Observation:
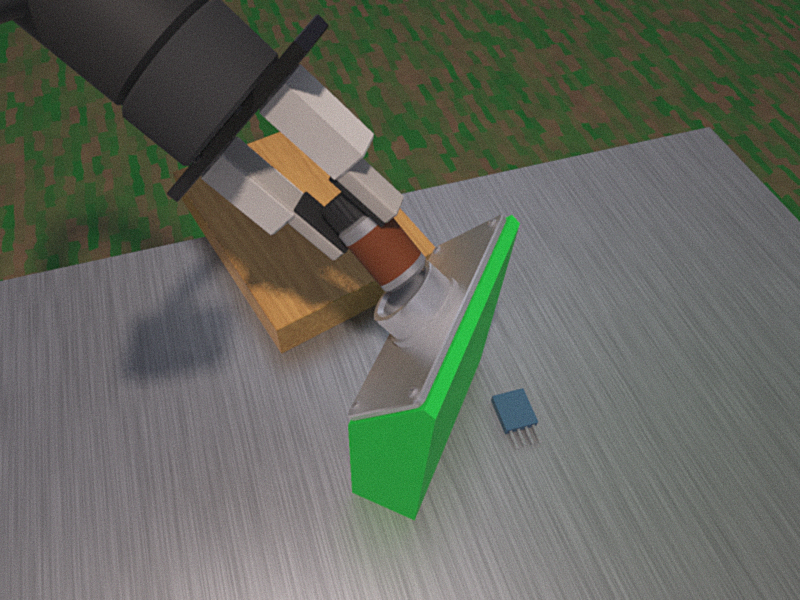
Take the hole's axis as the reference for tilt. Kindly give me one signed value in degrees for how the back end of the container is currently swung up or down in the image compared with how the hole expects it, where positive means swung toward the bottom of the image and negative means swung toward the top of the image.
-7.9°
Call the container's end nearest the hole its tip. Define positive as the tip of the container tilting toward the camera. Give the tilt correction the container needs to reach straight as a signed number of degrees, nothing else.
-5.5
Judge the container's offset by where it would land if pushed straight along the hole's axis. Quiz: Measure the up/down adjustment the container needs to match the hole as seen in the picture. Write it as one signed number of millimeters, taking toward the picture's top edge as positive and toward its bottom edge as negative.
-6.3 mm
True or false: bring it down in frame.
True
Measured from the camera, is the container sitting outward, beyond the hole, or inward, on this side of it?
Inward
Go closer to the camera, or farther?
Farther.
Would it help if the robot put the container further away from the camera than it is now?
Yes
